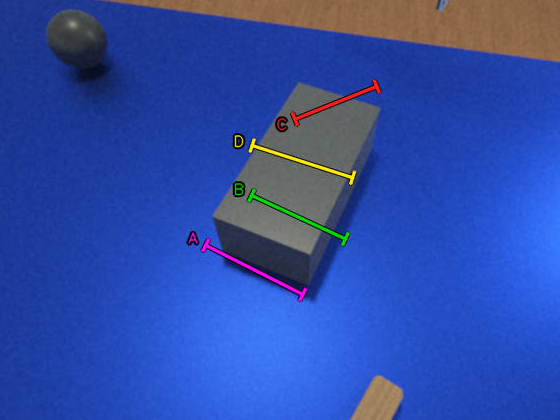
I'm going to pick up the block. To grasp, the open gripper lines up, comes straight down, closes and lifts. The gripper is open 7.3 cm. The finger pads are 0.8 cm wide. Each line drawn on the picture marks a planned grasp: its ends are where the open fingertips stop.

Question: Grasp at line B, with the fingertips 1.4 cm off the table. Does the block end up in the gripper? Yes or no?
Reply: No
